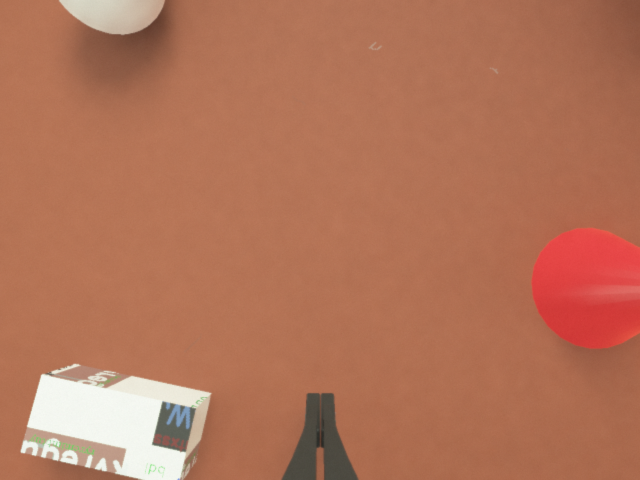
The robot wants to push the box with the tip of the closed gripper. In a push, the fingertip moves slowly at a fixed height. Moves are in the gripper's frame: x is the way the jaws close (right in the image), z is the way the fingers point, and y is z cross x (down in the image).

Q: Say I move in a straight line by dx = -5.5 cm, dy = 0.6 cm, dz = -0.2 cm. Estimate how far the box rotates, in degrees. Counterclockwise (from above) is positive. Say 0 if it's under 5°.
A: 0

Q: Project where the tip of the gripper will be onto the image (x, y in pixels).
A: (181, 417)

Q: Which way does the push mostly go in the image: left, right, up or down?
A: left

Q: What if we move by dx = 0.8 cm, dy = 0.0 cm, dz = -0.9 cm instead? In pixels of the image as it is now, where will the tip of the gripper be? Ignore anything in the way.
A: (341, 414)

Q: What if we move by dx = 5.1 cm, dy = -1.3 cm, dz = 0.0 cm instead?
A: (452, 370)

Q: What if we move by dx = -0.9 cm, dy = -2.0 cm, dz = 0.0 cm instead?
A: (298, 353)

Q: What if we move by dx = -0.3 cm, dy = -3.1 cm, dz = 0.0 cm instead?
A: (312, 324)

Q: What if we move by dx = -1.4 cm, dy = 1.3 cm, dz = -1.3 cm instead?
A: (281, 452)
